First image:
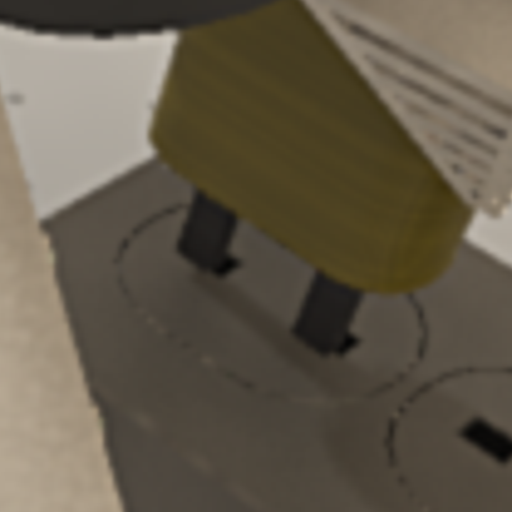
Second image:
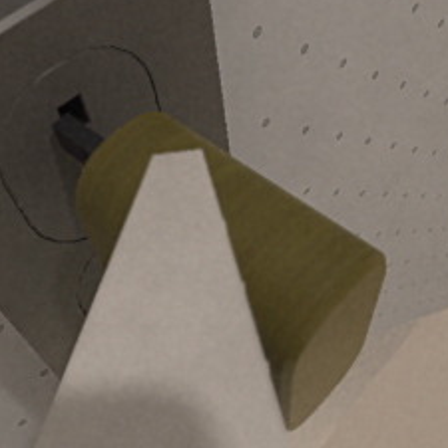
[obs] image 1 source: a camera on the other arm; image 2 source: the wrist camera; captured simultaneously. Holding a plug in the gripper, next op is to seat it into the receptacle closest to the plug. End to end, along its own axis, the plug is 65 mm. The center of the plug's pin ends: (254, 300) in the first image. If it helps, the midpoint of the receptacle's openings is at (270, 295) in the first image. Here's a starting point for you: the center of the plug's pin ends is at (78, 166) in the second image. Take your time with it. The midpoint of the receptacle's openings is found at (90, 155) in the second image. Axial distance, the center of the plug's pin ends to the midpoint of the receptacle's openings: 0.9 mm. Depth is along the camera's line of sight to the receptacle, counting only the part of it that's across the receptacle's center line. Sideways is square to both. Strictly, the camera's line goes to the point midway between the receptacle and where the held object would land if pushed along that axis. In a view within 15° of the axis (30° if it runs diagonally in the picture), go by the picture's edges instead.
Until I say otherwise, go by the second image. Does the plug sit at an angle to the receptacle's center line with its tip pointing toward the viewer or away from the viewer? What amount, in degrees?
toward, 4°
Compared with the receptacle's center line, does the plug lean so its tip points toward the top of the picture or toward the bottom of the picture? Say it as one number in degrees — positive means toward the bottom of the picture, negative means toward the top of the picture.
6
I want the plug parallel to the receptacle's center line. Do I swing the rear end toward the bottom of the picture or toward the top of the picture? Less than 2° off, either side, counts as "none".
down
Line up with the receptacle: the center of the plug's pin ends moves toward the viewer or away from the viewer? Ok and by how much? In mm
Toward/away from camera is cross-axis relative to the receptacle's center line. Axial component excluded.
away, 1.2 mm
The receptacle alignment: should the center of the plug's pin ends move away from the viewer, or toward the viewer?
away
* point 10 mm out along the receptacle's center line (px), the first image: (284, 242)
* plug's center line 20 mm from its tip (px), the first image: (298, 187)
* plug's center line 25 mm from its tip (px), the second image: (163, 230)
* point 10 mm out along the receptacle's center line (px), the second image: (118, 180)
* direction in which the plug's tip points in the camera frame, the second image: [-0.71, -0.57, 0.41]
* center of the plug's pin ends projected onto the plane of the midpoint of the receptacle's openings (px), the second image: (76, 164)
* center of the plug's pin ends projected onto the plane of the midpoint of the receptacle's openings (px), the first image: (253, 305)
